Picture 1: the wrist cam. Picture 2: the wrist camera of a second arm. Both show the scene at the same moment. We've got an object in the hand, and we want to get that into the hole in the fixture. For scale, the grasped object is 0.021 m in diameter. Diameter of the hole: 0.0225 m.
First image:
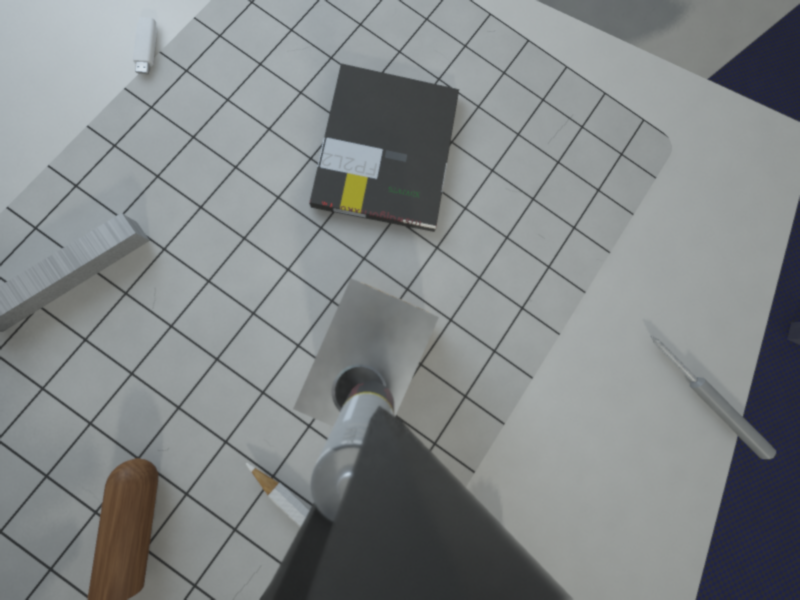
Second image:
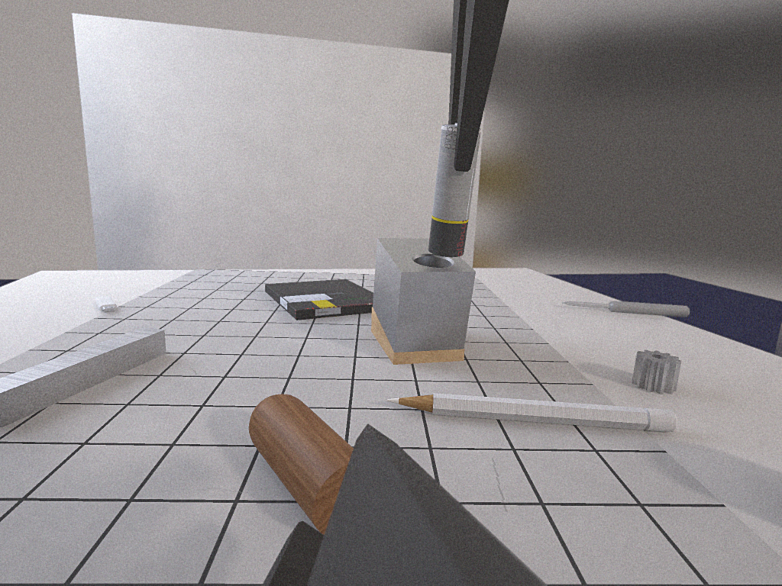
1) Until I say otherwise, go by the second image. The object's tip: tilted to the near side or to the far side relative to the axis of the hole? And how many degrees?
0°

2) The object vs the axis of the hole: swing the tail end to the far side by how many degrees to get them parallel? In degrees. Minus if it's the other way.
0

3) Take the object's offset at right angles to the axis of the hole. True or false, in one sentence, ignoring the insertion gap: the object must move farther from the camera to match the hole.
False, it must not move farther from the camera.

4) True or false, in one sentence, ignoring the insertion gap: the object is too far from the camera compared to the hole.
True, it is too far from the camera.

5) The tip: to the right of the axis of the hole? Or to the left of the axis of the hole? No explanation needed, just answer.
right
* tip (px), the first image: [370, 404]
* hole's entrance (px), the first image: [359, 392]
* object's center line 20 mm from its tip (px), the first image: [367, 419]
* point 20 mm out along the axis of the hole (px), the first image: [354, 404]
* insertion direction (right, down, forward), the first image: [-0.01, -0.01, 1.00]
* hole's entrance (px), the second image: [433, 260]
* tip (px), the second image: [445, 252]
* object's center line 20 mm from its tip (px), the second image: [450, 218]
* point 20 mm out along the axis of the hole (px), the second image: [437, 227]
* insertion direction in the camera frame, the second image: [-0.08, 0.92, 0.38]
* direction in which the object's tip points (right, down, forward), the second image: [-0.08, 0.92, 0.38]
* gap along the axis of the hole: 5.7 mm
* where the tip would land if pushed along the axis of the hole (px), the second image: [444, 261]
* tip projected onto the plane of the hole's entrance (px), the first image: [371, 401]
